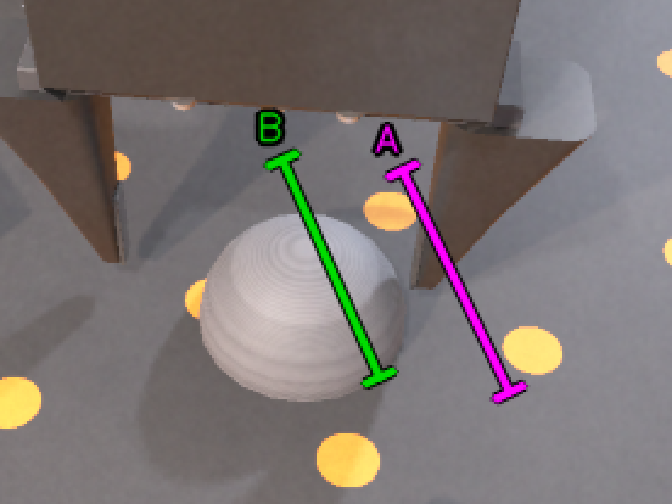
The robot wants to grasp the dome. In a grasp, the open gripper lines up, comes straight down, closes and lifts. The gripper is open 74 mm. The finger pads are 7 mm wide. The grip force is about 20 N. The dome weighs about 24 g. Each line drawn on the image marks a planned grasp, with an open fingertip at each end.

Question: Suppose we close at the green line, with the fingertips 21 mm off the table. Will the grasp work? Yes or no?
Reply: No
